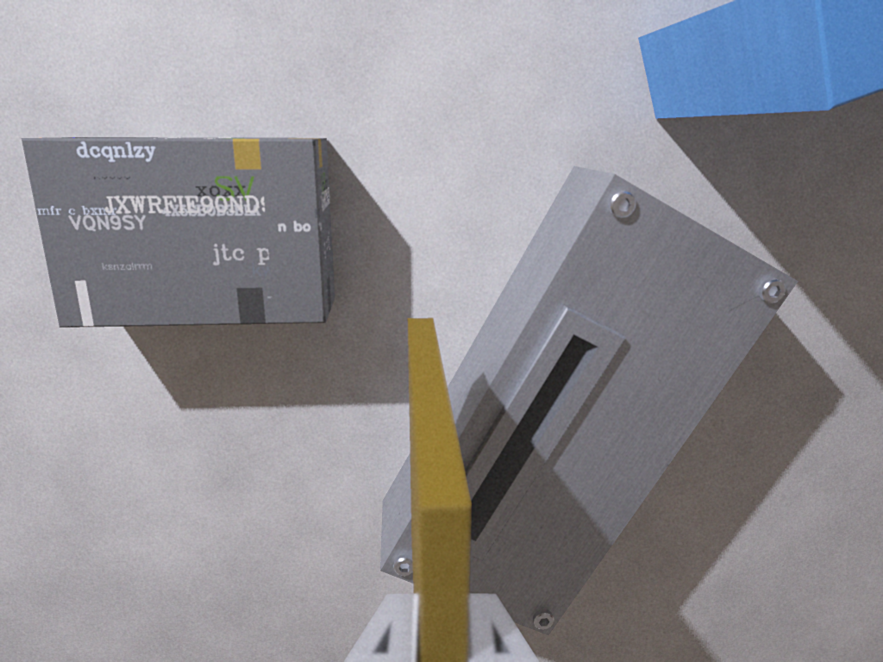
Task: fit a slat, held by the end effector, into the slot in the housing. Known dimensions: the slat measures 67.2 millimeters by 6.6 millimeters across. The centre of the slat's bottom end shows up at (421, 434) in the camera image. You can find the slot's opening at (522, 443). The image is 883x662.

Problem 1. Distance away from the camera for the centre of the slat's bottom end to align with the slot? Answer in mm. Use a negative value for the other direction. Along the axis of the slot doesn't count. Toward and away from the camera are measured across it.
10.9
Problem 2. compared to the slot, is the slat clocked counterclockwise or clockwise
counterclockwise
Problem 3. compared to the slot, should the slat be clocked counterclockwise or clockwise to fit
clockwise
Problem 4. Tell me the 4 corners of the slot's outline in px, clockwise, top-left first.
(573, 334), (598, 346), (475, 541), (451, 531)
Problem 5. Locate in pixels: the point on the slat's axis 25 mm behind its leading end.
(426, 484)
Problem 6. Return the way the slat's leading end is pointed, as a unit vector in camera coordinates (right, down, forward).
[-0.07, -0.31, 0.95]
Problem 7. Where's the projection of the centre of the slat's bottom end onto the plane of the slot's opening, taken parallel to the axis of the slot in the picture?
(421, 432)
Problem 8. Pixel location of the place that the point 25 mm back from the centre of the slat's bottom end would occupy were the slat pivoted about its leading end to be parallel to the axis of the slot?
(426, 484)
